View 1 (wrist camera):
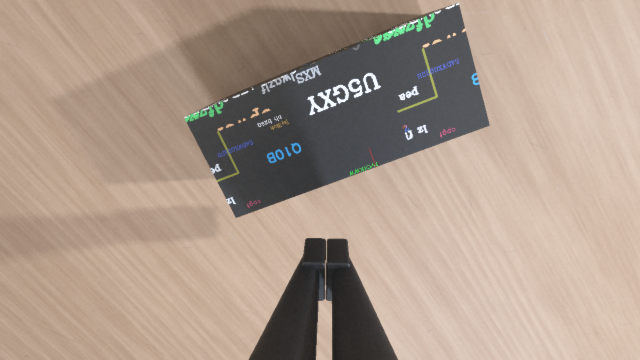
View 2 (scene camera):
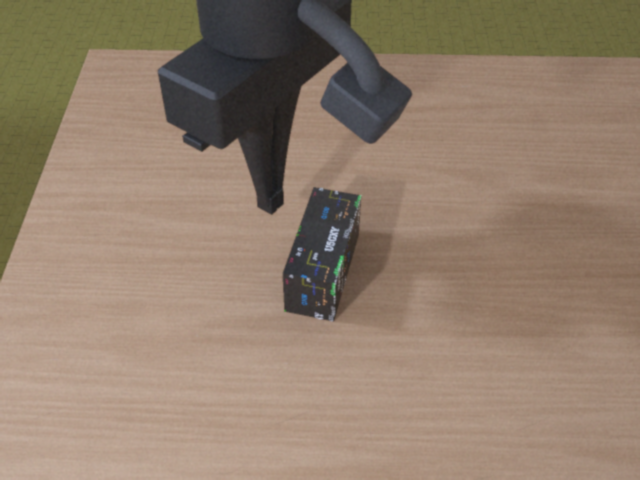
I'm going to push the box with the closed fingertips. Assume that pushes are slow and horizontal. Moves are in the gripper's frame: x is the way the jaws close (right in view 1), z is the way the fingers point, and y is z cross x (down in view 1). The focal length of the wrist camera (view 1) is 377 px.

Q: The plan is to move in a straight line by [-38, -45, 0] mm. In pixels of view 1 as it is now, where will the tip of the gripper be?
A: [208, 129]

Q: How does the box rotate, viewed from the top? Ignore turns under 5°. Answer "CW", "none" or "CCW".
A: CW
